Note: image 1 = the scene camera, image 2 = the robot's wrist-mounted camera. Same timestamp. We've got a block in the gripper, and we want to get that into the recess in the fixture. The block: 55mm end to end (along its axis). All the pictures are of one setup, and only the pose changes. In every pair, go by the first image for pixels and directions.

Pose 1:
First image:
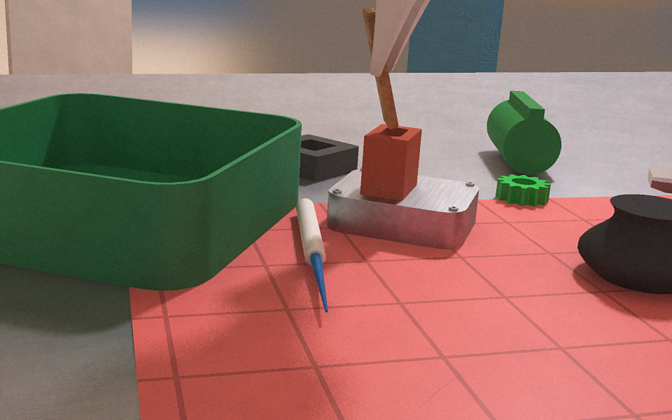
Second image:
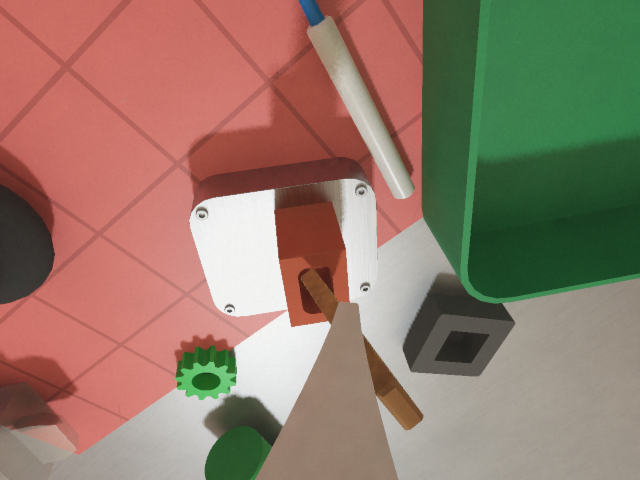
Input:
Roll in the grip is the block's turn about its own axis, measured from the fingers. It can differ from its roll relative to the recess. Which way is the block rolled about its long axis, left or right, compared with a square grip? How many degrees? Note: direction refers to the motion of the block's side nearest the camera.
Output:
Right, 30°

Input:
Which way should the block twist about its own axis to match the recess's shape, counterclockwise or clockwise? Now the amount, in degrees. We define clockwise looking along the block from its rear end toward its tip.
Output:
Clockwise, 25°

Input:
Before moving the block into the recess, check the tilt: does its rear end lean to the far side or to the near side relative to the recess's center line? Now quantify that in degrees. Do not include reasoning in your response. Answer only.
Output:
Near side, 9°

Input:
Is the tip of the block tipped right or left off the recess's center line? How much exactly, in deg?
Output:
Right, 15°
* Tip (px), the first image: (391, 124)
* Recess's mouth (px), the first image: (393, 131)
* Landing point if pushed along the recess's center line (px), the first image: (390, 133)

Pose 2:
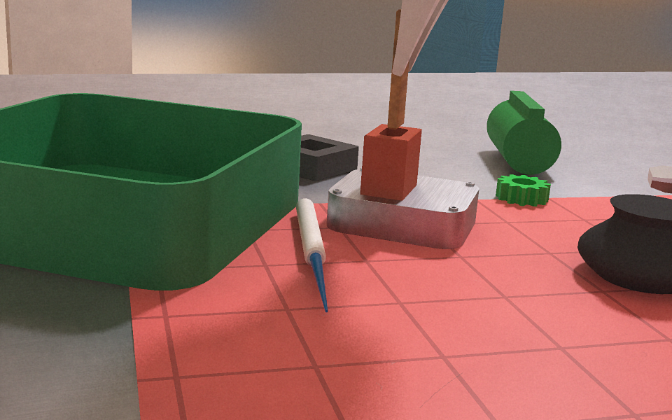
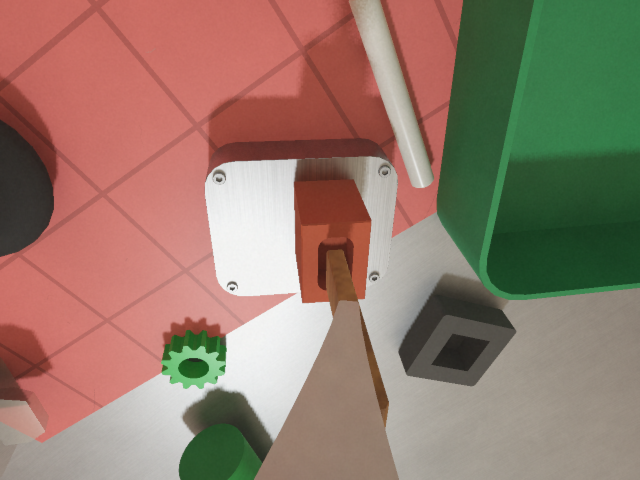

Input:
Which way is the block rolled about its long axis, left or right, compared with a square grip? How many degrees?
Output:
0°

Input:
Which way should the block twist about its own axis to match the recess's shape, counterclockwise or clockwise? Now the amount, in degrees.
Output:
0°

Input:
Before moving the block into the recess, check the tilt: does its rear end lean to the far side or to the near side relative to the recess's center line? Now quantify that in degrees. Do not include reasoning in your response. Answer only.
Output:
0°

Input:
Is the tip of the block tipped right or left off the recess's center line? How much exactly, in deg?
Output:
0°
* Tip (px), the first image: (395, 127)
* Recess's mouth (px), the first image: (393, 131)
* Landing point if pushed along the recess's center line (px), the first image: (395, 132)
